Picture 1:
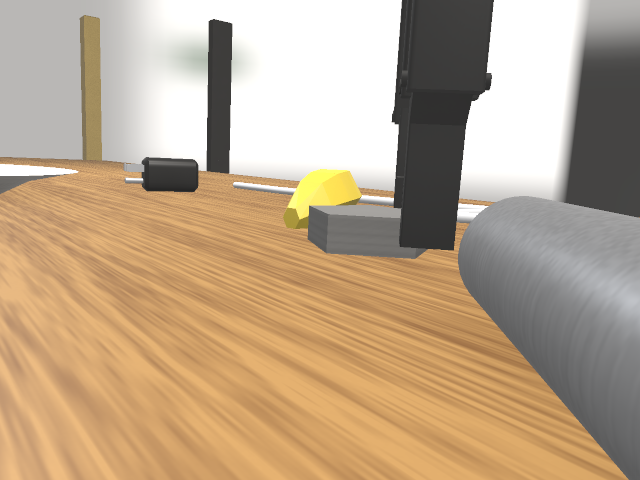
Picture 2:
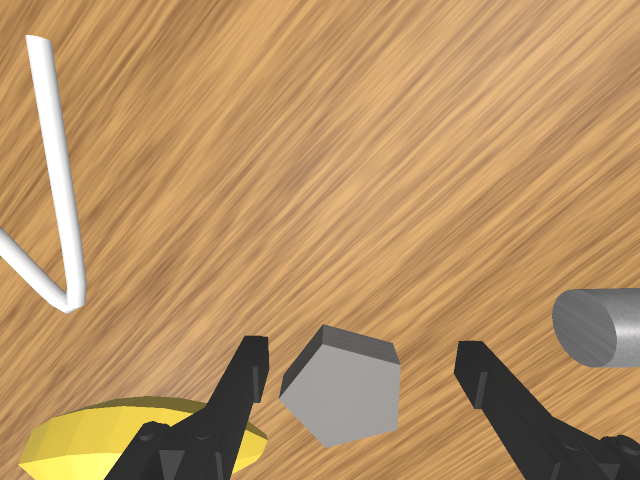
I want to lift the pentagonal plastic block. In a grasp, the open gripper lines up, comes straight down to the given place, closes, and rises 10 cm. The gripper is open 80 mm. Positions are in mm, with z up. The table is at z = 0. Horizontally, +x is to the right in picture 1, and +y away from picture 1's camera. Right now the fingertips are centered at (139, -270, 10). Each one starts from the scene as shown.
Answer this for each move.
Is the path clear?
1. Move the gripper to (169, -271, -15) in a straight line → No.
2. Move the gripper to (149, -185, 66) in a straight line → Yes.
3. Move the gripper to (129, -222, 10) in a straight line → No.
